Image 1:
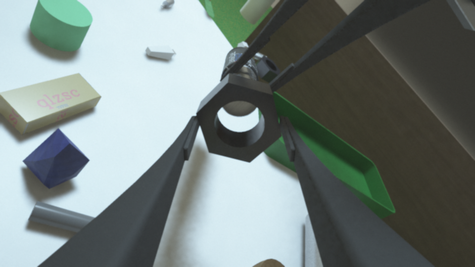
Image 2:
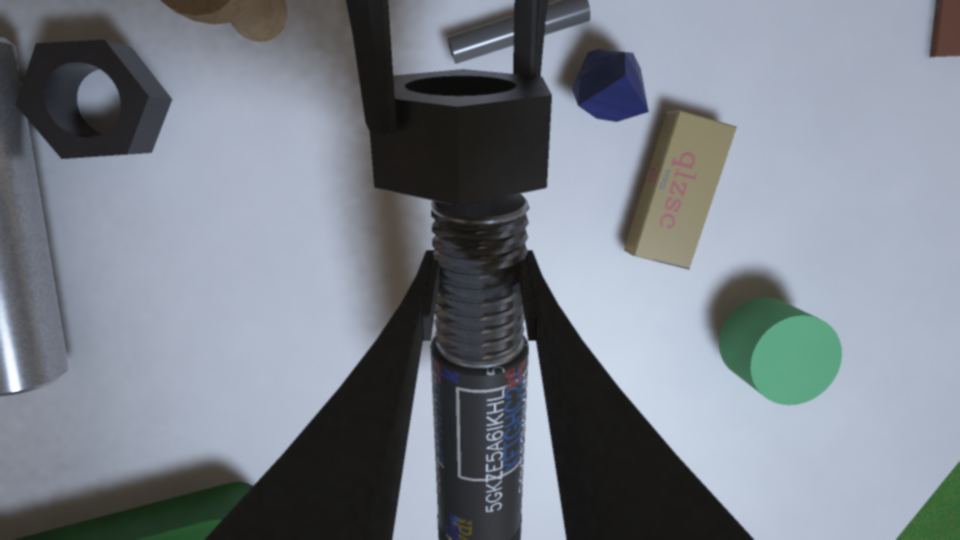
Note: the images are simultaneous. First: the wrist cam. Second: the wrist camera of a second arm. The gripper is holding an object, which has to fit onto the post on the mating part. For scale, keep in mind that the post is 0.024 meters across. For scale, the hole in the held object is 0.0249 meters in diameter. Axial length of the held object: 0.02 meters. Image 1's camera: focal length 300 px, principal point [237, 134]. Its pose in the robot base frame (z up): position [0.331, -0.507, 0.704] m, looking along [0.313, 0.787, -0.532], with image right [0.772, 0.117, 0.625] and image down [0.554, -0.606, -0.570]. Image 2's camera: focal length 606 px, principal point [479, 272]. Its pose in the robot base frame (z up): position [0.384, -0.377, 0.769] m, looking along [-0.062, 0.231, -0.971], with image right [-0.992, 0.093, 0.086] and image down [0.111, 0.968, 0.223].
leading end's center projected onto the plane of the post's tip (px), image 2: [462, 194]
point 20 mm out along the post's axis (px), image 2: [479, 114]
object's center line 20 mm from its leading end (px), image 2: [460, 86]

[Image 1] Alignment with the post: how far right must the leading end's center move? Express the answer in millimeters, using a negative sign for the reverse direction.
-0.2
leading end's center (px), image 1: [239, 111]
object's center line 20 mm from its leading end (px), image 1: [239, 124]

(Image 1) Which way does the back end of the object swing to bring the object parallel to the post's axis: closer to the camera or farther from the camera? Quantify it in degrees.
0 degrees

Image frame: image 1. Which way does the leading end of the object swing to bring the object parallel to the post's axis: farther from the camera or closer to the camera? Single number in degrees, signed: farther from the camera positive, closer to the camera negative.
0
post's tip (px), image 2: [479, 200]
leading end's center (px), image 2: [461, 173]
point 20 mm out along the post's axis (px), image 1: [239, 110]
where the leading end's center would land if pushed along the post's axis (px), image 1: [239, 108]

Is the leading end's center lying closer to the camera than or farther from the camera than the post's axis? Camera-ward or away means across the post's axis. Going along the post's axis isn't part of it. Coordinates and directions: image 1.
farther

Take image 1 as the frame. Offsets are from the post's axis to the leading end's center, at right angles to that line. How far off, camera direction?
5.8 mm too far from the camera.
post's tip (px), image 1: [239, 98]

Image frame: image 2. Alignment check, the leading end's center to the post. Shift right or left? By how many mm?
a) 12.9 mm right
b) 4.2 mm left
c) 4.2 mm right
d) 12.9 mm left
c

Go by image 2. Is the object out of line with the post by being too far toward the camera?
No
